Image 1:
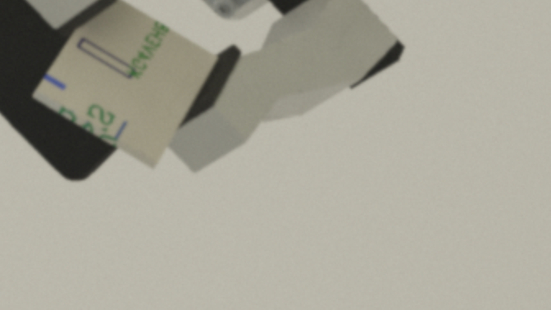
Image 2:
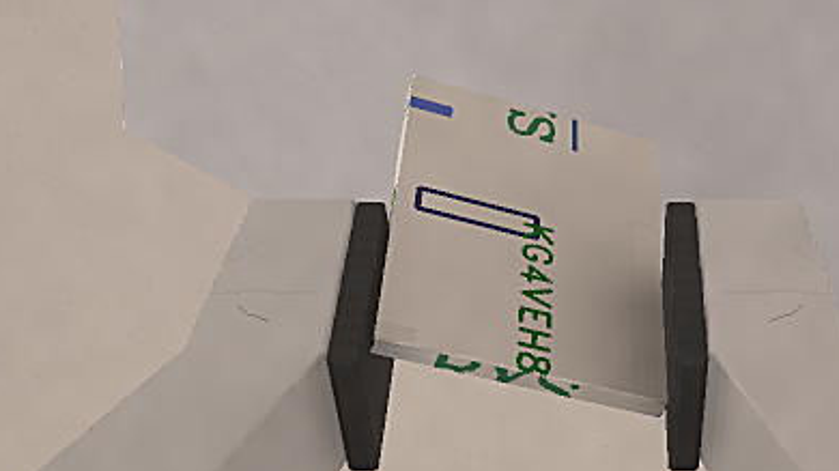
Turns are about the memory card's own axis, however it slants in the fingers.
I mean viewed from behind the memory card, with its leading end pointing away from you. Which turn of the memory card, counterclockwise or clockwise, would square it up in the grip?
Counterclockwise
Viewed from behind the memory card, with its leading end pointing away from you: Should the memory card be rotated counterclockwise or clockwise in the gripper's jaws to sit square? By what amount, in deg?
Counterclockwise, 20.1°
